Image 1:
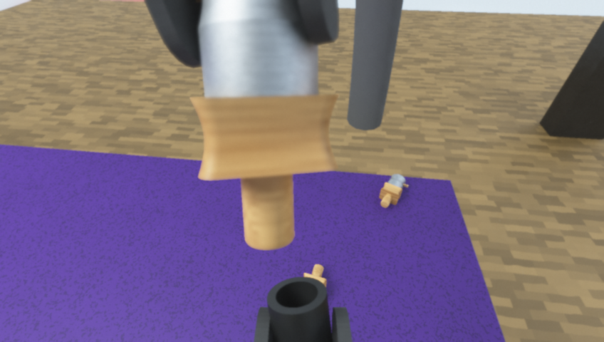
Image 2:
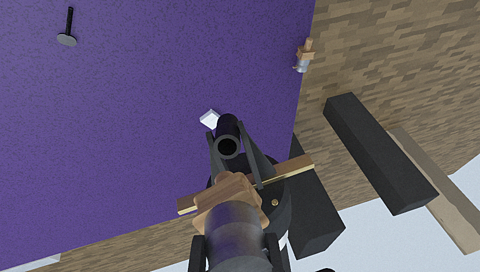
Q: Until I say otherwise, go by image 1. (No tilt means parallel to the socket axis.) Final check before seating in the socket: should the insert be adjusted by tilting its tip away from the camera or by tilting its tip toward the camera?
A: It should be adjusted by tilting its tip 2° toward the camera.
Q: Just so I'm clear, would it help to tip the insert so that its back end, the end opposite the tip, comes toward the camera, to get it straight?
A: No
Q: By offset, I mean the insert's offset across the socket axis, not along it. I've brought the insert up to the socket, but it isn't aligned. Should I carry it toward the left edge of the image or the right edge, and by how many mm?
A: The right edge, 4.3 mm
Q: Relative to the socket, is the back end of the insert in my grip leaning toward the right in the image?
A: Yes
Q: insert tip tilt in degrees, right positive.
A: -6
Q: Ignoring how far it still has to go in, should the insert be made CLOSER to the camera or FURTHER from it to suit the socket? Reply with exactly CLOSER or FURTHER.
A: FURTHER
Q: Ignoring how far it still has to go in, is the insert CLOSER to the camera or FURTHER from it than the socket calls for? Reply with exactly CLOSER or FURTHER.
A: CLOSER
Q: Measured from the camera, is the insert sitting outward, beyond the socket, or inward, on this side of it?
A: Inward
